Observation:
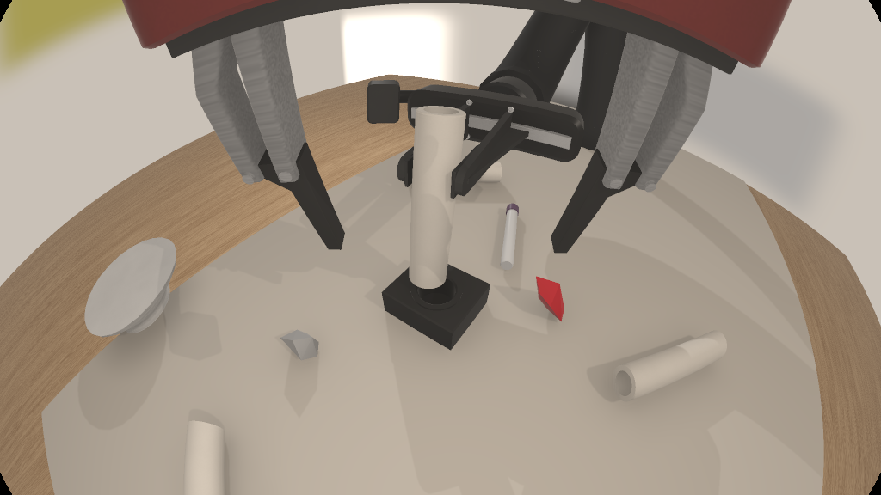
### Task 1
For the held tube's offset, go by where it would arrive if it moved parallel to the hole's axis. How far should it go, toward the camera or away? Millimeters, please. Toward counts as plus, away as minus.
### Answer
+7.3 mm
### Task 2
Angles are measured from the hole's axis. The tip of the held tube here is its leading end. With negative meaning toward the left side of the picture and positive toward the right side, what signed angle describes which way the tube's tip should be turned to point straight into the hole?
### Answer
+3°
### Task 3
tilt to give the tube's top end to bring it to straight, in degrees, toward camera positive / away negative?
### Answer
+4°
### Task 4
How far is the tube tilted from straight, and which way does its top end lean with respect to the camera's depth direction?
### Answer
4 degrees, top end away from the camera
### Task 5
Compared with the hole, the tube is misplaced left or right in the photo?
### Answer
Left
